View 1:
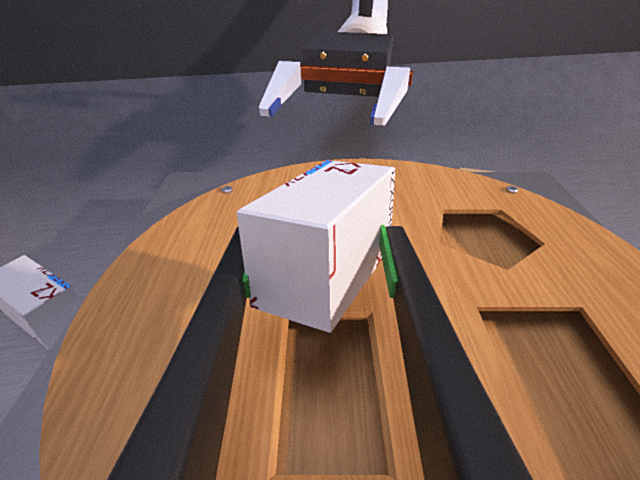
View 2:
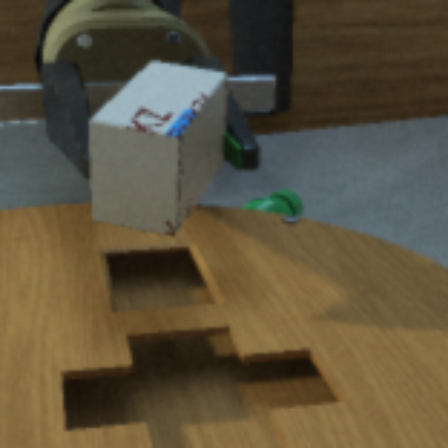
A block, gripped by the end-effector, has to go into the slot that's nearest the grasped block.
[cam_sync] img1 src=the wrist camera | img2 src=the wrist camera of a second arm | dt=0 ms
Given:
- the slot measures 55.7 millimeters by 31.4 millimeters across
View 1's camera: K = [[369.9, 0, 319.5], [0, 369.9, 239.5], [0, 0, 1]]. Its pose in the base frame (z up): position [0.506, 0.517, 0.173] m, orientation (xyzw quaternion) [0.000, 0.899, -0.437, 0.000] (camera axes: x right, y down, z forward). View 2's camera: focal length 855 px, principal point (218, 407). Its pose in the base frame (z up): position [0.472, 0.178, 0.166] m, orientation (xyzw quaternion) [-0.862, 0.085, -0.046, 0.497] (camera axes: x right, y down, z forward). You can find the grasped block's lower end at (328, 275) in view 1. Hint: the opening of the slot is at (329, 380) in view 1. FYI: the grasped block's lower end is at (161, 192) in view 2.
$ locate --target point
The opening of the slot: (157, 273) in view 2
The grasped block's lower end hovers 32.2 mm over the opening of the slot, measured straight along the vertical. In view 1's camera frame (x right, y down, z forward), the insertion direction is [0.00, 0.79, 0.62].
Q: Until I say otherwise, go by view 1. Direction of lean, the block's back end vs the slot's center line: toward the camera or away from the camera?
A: away

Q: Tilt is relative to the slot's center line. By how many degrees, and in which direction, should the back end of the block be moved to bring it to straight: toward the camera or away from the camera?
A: 11°, toward the camera

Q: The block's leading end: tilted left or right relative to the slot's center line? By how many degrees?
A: right, 2 deg

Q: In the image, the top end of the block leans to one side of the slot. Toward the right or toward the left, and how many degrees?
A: Toward the left, 2°

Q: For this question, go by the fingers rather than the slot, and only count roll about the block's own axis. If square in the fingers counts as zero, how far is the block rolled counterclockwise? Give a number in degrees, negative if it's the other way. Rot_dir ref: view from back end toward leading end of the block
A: -27

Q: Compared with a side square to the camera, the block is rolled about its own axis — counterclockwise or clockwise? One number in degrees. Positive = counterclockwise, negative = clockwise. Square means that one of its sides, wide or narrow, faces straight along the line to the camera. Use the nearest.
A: -26

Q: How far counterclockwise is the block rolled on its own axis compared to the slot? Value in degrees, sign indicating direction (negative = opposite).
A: -27

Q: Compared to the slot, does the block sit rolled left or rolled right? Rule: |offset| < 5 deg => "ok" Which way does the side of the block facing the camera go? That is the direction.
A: left

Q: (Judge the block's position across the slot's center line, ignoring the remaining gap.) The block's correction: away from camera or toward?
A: Toward the camera.

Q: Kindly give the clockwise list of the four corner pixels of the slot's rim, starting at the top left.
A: (288, 315), (368, 315), (388, 472), (274, 472)

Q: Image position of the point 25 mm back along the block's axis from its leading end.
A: (327, 201)

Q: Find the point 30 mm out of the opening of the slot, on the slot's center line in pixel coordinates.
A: (331, 321)

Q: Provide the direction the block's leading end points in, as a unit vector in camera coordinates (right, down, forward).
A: [0.03, 0.89, 0.45]

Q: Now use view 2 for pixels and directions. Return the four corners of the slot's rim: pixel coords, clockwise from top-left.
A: (104, 248), (189, 242), (218, 301), (118, 309)

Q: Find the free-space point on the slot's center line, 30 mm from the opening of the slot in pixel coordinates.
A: (153, 184)

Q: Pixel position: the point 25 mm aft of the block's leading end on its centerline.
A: (163, 111)

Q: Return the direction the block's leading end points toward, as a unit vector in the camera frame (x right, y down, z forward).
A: [-0.06, 0.76, 0.65]

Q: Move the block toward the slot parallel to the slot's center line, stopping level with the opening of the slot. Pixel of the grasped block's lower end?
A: (165, 291)

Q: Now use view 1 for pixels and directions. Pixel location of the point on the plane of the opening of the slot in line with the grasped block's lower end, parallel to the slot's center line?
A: (327, 338)

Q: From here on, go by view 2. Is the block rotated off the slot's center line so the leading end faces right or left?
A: left

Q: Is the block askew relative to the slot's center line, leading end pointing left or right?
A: left

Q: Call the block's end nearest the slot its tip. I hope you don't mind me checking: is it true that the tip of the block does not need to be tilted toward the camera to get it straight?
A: No
